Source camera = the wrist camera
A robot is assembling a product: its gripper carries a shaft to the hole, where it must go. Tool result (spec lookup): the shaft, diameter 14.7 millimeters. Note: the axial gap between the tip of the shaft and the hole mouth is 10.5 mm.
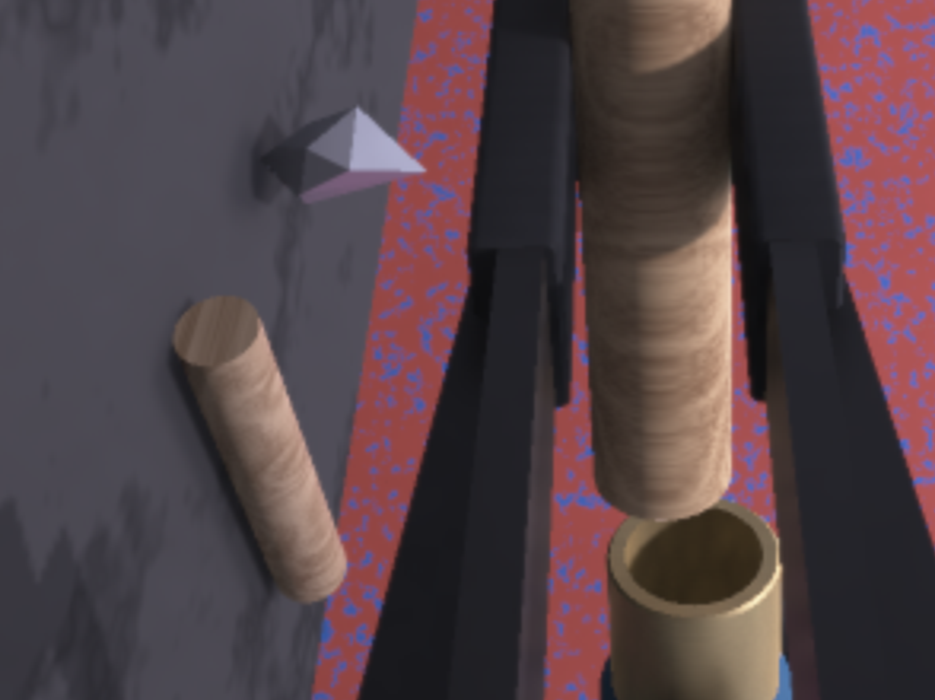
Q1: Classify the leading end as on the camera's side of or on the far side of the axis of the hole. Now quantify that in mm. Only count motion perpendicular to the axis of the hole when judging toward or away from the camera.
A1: far side, 0.1 mm
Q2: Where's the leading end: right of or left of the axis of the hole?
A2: left
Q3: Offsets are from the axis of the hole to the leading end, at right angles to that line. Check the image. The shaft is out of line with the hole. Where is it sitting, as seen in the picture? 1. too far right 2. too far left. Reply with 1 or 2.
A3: 2
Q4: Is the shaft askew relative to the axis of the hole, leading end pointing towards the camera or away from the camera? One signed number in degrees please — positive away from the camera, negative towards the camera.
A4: 0
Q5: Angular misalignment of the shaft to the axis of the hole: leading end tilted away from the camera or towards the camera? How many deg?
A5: 0°
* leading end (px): (662, 479)
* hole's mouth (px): (693, 553)
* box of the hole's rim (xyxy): [625, 505, 762, 605]
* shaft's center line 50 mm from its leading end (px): (651, 68)
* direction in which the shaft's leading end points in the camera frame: [0.02, 0.88, 0.48]
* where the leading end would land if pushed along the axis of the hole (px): (664, 553)
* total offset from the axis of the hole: 3.2 mm
